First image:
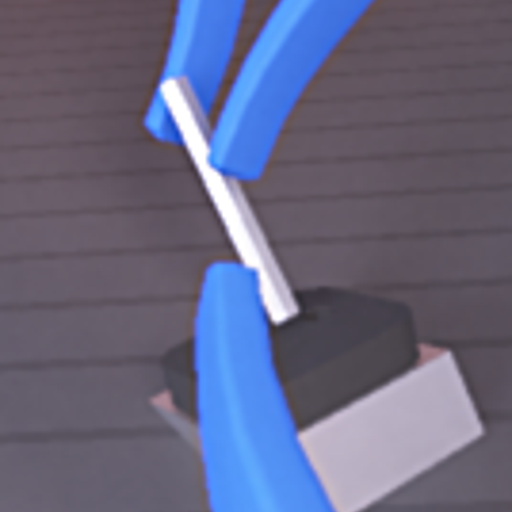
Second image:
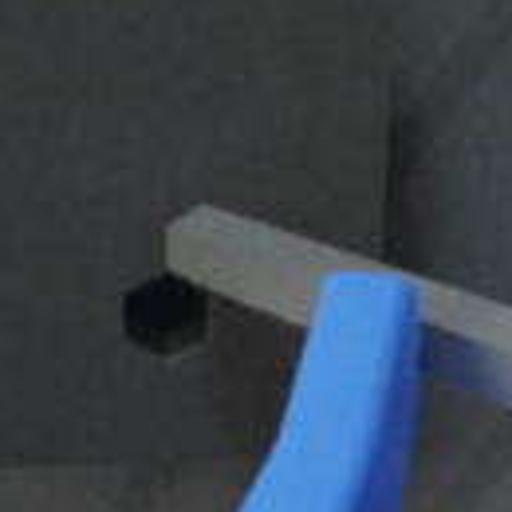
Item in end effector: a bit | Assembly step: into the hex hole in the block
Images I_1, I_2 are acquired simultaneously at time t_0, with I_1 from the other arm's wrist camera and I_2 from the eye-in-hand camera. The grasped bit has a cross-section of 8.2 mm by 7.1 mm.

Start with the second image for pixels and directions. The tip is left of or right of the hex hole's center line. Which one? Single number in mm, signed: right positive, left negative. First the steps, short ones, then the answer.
Tip at (199, 243), hex hole at (168, 317)
Gap along the axis ≈ 1.3 mm
Pushed straight in, it lands at (198, 241)
Its miss has a component of 36.6 px right
Scale that way ≈ 10.51 px/mm
Offset = 36.6 / 10.51 = 3.5 mm
Answer: 3.5

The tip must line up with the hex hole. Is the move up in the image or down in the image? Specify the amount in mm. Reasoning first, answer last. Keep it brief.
Tip at (199, 243), hex hole at (168, 317)
Gap along the axis ≈ 1.3 mm
Pushed straight in, it lands at (198, 241)
Its miss has a component of 73.2 px up in the image
Scale that way ≈ 9.7 px/mm
Offset = 73.2 / 9.7 = 7.5 mm
Answer: 7.5 mm down

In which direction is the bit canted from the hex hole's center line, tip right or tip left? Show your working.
Tip at (199, 243)
30 mm back along its center line: (365, 306)
If it were straight, that would be at (235, 318)
The difference has a component of 133.9 px right
At about 12.17 px/mm, that's 133.9 / 12.17 = 11.0 mm
Its back end leans asin(11.0 / 30) = 22° that way, so its tip points left
Answer: Left
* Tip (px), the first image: (287, 318)
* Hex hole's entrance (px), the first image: (317, 313)
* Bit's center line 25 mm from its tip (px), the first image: (246, 234)
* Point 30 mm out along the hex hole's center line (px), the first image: (293, 208)
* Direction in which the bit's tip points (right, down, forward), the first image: [0.42, 0.90, -0.08]
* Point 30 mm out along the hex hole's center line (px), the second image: (197, 406)
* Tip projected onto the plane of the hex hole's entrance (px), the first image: (288, 322)

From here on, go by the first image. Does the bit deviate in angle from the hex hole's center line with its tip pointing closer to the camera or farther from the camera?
Closer

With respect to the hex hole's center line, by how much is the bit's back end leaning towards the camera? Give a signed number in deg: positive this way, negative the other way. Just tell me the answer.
-18

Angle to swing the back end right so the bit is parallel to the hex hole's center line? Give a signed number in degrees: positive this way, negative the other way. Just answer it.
13

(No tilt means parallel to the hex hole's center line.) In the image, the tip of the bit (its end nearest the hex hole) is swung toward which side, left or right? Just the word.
right

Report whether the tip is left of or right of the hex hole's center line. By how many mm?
8.0 mm left

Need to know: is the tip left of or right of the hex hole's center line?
Left
